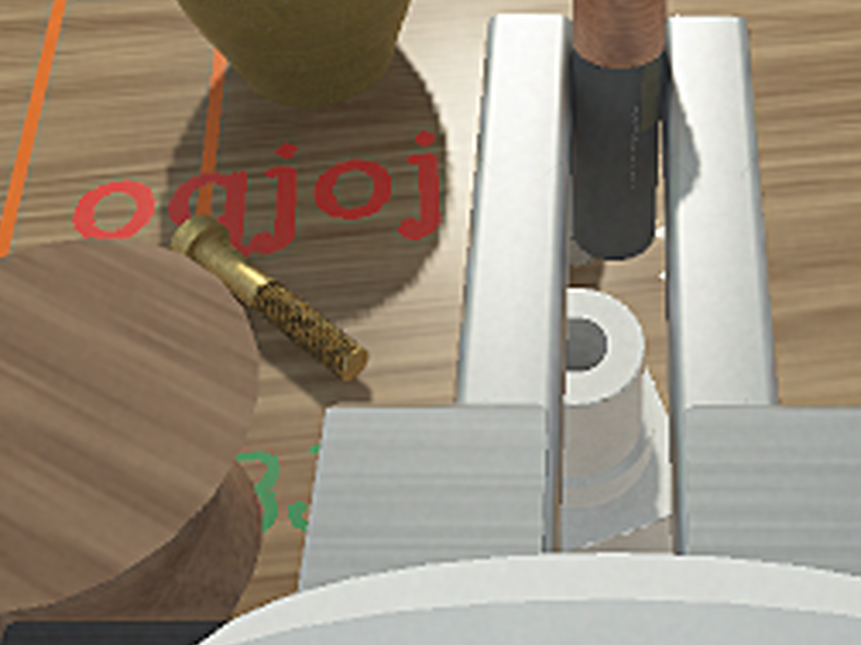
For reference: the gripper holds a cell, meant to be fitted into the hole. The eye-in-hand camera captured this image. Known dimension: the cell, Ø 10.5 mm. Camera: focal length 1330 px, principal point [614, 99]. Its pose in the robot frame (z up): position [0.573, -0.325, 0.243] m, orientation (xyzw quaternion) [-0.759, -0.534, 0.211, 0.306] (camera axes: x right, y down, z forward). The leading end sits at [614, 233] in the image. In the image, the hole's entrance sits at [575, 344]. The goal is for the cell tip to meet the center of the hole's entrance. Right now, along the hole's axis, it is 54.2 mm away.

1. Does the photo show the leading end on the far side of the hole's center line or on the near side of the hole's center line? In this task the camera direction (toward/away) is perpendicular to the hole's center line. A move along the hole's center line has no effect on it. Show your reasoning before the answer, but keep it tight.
Leading end at [614, 233], hole at [575, 344]
Gap along the axis ≈ 54.2 mm
Pushed straight in, it lands at [612, 446]
Its miss has a component of 102.1 px to the near side
Scale that way ≈ 5.41 px/mm
Offset = 102.1 / 5.41 = 18.9 mm
Answer: Near side

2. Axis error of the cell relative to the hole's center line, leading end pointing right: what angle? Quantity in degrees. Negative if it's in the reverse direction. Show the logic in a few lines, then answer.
Leading end at [614, 233]
30 mm back along its center line: [618, 45]
If it were straight, that would be at [615, 67]
The difference has a component of 3.9 px right
At about 8.9 px/mm, that's 3.9 / 8.9 = 0.4 mm
Its upper end leans asin(0.4 / 30) = 1° that way, so its leading end points left
Answer: -1

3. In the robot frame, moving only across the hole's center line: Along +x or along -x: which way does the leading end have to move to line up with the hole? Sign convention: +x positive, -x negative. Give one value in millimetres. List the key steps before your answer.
Move right ≈ -5.8 mm, along [0.32, 0.95, 0.00]
Move to the far side ≈ 18.9 mm, along [-0.95, 0.32, 0.00]
x: -5.8 × 0.32 + 18.9 × -0.95 = -19.8 mm
Answer: -19.8

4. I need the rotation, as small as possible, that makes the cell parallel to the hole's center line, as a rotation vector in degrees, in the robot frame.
[3, 6, 0]

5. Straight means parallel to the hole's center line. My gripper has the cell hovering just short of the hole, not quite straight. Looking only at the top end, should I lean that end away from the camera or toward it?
Toward the camera.

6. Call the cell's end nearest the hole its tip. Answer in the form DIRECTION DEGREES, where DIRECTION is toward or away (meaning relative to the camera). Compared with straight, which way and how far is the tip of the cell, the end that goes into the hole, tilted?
toward 7

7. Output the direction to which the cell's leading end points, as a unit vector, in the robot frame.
[0.11, -0.05, -0.99]

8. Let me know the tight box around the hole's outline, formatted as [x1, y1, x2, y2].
[542, 317, 607, 372]

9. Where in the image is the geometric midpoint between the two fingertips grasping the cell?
[617, 45]

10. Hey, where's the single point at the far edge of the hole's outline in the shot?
[575, 317]

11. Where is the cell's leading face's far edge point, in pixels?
[613, 206]

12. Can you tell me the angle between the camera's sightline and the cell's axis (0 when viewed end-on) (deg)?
45°
